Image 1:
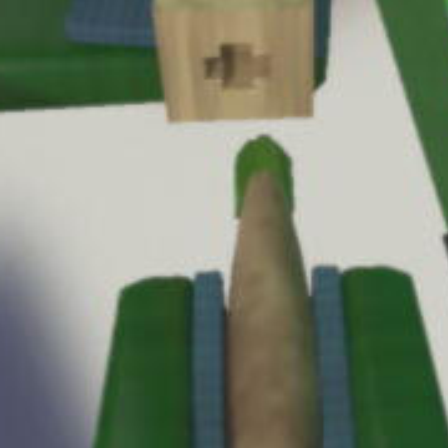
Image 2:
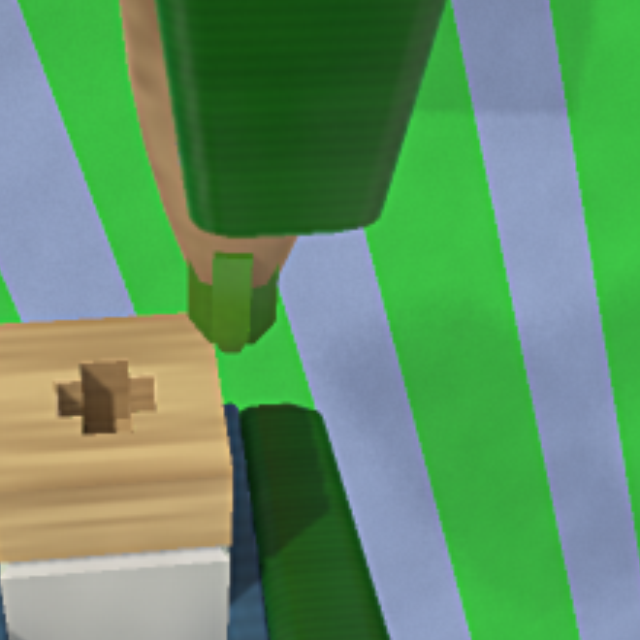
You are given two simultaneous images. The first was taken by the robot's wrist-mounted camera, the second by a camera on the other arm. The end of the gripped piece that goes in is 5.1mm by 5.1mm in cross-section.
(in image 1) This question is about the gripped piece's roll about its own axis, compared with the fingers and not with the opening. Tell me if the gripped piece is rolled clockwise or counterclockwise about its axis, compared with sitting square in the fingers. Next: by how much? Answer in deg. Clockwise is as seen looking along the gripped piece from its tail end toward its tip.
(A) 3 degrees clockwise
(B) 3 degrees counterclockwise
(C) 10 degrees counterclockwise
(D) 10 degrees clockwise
D
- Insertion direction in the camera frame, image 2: [-0.03, 0.75, 0.66]
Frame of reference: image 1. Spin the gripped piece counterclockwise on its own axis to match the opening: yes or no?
Yes
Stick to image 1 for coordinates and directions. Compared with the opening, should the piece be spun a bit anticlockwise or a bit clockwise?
anticlockwise
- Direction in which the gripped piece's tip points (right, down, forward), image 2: [-0.03, 0.75, 0.66]
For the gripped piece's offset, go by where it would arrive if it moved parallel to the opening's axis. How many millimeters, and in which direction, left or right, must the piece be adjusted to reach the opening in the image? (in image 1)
1.9 mm, left
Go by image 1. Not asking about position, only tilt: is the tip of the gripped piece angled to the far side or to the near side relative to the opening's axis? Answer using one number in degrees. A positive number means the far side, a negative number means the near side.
0
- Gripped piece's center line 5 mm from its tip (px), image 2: [233, 273]
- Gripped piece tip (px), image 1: [261, 143]
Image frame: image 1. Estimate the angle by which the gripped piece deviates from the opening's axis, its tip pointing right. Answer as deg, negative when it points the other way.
0
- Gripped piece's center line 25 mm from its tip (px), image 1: [271, 382]
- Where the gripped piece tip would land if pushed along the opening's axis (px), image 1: [260, 125]
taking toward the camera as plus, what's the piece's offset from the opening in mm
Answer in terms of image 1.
-7.5 mm
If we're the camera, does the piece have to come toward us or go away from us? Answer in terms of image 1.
toward us
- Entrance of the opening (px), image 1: [237, 68]
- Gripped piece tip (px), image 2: [231, 337]
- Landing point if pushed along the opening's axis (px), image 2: [230, 365]
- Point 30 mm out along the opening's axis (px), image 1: [244, 364]
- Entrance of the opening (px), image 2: [106, 395]
